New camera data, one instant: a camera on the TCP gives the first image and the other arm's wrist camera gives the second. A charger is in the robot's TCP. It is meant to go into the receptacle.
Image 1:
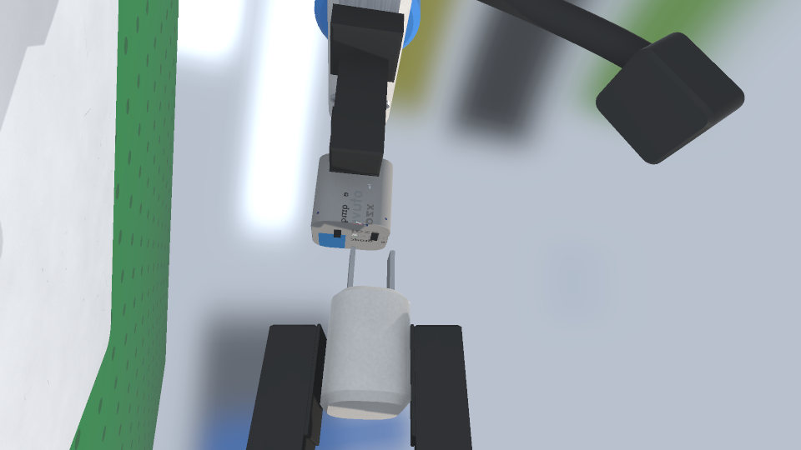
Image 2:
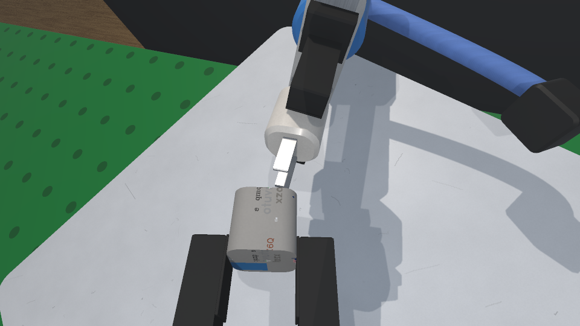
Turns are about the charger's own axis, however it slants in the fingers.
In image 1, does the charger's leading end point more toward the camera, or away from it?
away

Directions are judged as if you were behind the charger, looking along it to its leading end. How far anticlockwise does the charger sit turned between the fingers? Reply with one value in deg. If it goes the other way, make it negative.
-11
